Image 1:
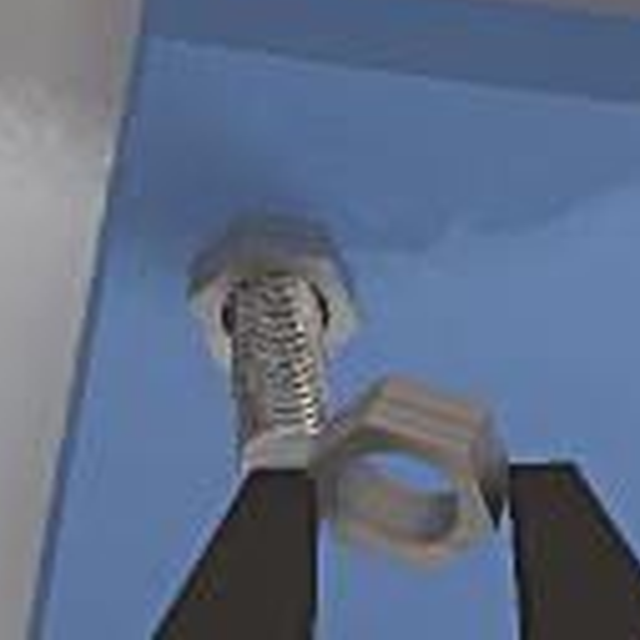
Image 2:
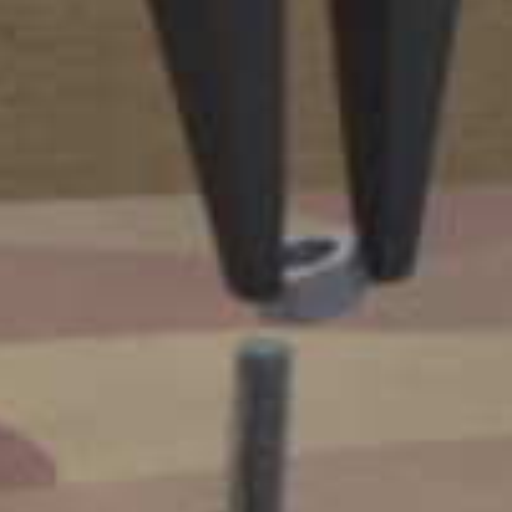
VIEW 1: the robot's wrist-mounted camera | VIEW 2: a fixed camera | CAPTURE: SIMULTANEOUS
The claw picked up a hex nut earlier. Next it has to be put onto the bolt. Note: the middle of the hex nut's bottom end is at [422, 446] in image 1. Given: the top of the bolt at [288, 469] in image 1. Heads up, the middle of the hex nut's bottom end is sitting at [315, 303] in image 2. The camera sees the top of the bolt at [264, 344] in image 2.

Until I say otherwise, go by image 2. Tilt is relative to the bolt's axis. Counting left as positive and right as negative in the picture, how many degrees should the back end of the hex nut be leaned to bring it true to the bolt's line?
-17°
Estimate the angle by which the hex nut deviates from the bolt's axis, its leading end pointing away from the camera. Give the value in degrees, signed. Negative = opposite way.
12
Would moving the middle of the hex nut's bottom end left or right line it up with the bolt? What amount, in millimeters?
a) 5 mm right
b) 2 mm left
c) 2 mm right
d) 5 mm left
d
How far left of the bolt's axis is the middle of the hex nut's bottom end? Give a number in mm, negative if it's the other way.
-5
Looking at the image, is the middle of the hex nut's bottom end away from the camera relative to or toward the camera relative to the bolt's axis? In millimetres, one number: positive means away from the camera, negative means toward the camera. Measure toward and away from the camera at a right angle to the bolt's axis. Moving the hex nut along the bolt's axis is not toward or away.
7
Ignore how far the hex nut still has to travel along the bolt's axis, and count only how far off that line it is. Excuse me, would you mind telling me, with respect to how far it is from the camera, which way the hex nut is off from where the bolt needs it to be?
Too far from the camera
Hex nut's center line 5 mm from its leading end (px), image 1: [398, 499]
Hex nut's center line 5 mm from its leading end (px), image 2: [303, 255]
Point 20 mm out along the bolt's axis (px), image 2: [278, 129]
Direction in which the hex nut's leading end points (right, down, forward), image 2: [0.22, 0.90, 0.37]
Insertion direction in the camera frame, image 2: [-0.07, 0.98, 0.17]
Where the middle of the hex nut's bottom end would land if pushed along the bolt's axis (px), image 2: [313, 333]
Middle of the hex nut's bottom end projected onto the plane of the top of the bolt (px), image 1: [417, 418]
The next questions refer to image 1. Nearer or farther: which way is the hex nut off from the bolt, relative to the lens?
Nearer
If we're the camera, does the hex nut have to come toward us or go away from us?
away from us
